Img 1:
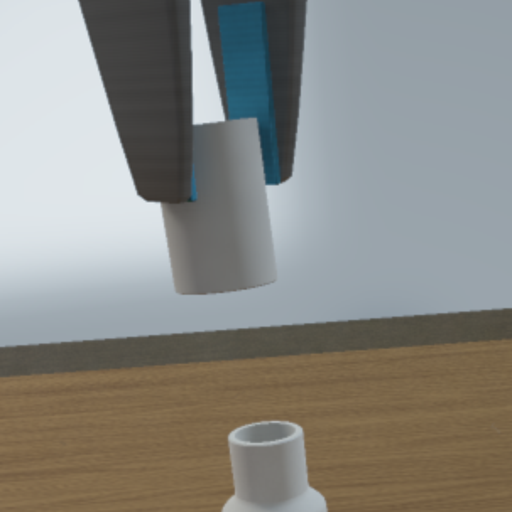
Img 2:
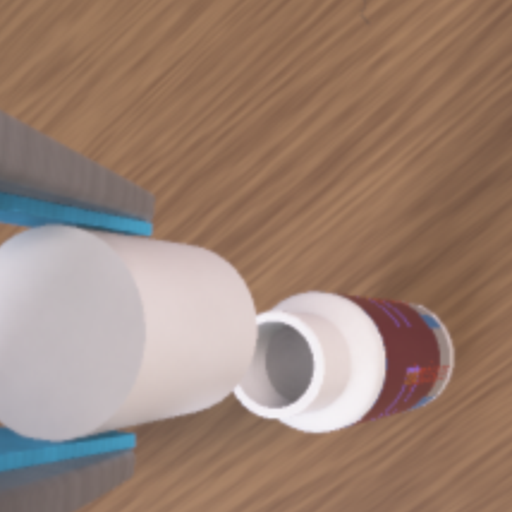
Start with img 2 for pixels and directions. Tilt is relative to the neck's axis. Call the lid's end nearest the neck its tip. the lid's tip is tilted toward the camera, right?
no
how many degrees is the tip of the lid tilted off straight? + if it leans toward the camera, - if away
-3°
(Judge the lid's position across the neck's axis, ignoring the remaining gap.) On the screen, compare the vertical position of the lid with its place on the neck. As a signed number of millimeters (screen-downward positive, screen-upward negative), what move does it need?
+6 mm
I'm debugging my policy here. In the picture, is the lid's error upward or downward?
Upward
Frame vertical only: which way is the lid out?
Toward the top
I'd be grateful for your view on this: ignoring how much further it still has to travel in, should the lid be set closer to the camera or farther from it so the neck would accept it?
farther
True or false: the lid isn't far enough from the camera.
True
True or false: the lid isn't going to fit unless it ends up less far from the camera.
False
